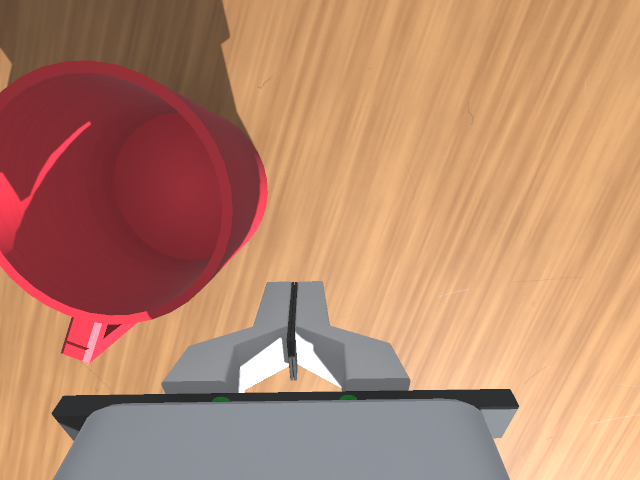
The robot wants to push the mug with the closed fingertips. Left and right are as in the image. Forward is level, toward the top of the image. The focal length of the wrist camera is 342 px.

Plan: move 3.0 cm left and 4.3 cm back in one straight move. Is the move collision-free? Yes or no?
Yes

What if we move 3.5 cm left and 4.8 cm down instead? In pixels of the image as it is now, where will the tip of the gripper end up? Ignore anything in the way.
(238, 267)

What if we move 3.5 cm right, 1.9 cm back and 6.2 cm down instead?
(362, 292)

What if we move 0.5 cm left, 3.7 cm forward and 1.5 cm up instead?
(276, 216)
